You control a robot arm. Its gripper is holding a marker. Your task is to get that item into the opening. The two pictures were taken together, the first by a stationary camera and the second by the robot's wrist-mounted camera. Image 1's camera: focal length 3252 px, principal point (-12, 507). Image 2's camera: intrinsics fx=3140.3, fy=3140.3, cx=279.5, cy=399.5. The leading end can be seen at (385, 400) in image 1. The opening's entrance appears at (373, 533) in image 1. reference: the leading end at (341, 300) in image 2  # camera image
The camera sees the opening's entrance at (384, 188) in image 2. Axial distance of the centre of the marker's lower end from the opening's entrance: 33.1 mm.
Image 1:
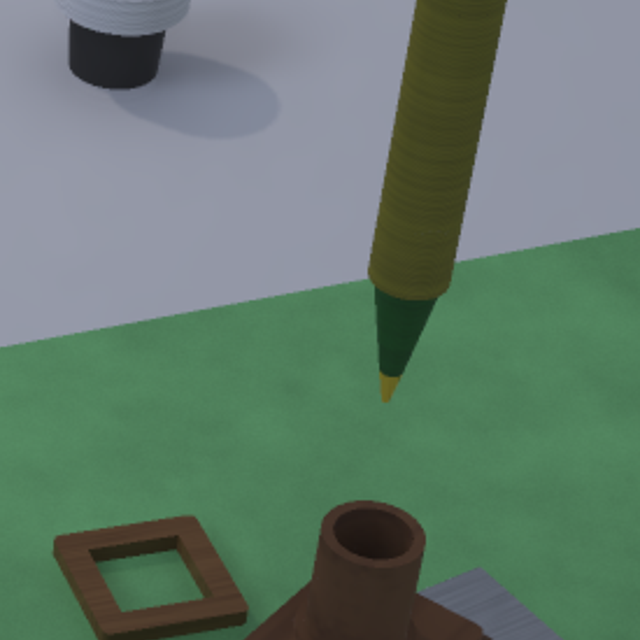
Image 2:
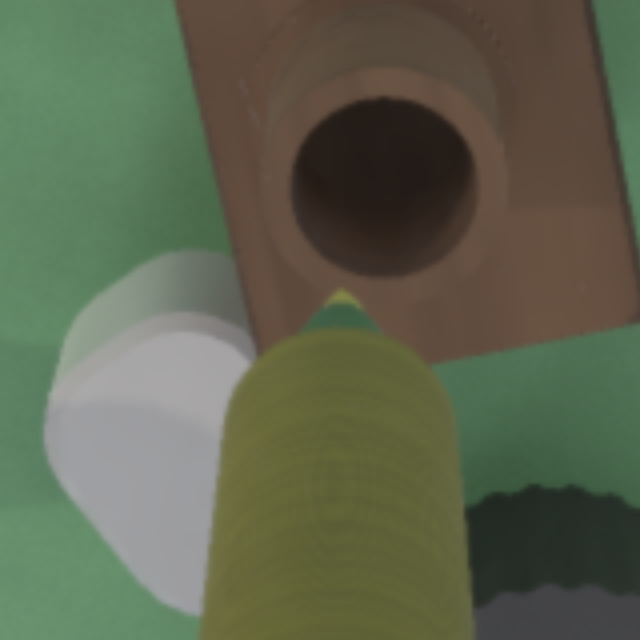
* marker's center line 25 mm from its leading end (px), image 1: (404, 302)
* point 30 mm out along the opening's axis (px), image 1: (395, 421)
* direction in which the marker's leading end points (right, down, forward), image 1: [-0.07, 0.77, 0.63]
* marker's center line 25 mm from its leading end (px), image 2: (340, 407)
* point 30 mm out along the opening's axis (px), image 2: (387, 291)
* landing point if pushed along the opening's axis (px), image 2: (343, 185)
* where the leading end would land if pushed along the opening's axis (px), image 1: (362, 524)
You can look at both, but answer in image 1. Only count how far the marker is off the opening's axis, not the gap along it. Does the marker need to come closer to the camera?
Yes.
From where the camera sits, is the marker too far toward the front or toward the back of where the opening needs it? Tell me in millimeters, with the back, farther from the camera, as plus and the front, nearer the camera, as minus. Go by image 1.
+2.5 mm
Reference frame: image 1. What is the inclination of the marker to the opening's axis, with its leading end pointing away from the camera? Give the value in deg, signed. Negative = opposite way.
0
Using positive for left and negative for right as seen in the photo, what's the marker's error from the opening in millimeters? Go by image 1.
+2.8 mm
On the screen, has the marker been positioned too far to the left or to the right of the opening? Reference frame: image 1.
It has been positioned too far to the left.
